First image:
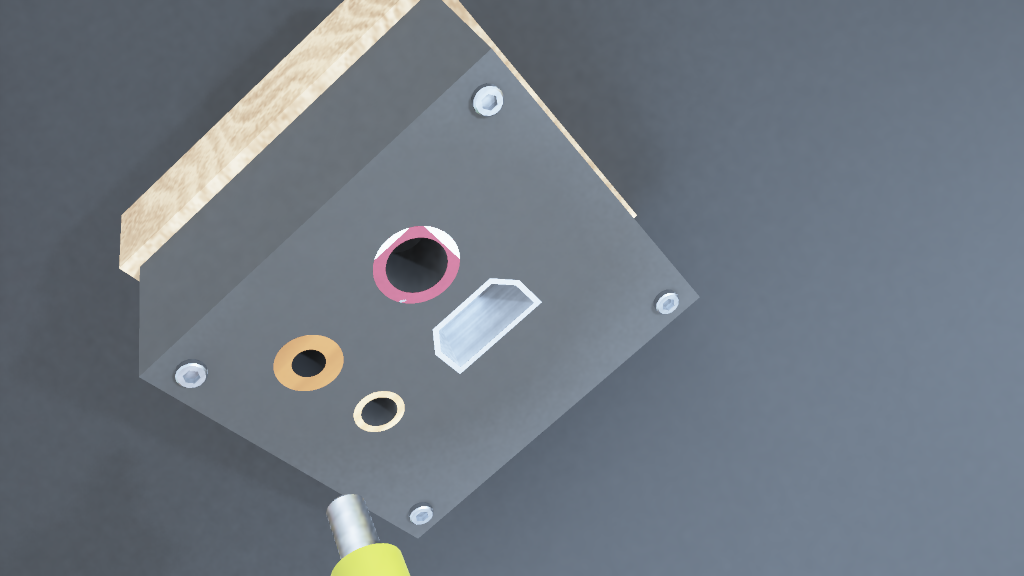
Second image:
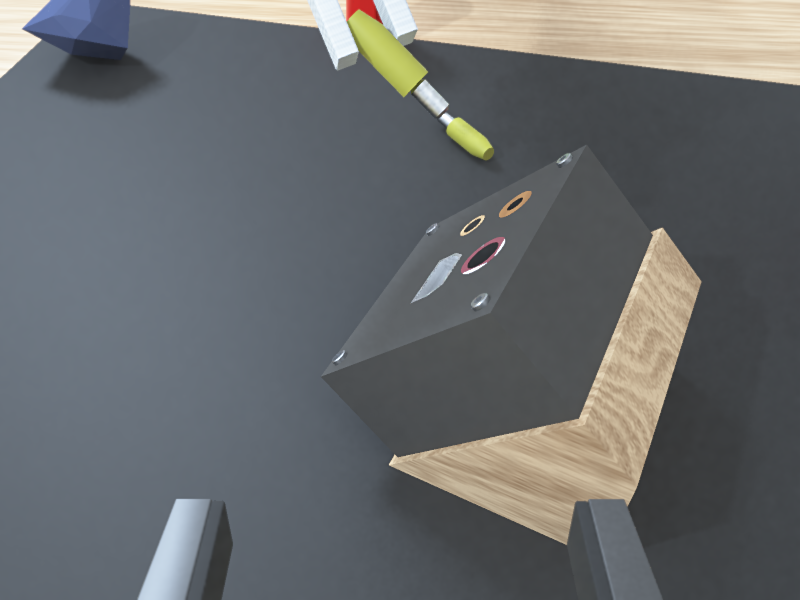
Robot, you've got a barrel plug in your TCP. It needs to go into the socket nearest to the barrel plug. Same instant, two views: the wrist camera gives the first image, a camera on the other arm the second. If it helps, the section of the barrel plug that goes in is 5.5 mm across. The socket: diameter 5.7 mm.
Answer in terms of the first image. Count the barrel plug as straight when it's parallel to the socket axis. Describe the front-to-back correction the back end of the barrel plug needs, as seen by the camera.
Leaning toward the camera

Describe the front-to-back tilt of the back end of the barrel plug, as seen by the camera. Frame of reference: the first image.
Leaning away from the camera

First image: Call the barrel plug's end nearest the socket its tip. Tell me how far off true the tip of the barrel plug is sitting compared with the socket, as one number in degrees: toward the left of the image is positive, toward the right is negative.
4°

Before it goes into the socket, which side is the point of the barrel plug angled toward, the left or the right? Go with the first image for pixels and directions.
It's angled toward the left.

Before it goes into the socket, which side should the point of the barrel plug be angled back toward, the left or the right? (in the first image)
It should be angled back toward the right.
